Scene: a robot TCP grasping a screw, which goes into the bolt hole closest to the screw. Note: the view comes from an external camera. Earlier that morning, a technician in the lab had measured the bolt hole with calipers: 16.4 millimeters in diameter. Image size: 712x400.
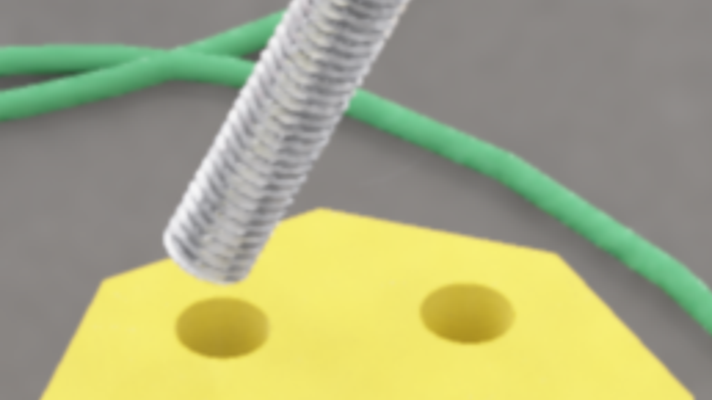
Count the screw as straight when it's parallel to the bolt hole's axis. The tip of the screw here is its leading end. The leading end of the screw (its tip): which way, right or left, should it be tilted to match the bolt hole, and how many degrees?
Right, 24°
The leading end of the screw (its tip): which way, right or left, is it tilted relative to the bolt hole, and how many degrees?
Left, 24°
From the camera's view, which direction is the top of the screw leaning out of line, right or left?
Right
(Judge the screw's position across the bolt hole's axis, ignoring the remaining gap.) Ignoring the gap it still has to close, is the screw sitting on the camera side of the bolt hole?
No
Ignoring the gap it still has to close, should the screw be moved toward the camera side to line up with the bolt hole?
Yes
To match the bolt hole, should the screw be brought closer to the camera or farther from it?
Closer
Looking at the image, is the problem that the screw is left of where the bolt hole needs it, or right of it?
It's left of it.
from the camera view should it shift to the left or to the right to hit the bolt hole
to the right
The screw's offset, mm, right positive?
-2.8 mm
